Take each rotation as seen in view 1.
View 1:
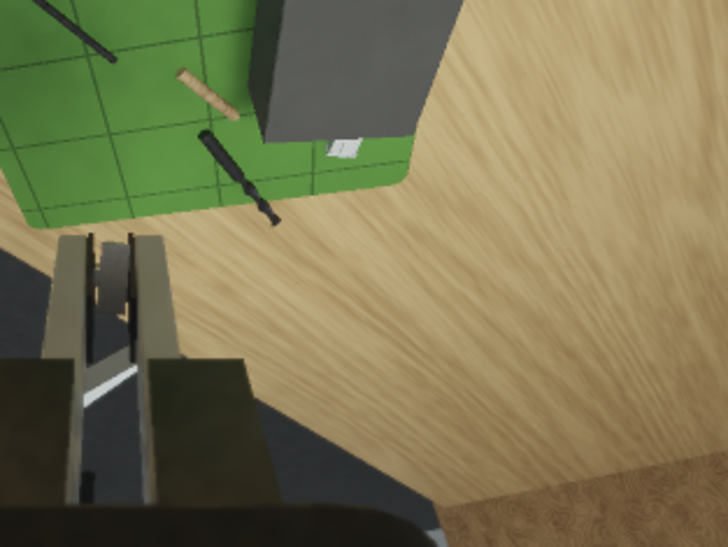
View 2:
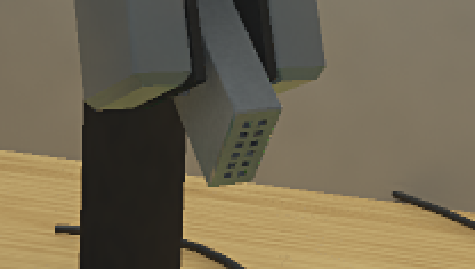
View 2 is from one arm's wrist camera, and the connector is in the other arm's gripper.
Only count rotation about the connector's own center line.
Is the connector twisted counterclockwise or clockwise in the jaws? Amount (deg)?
5° clockwise
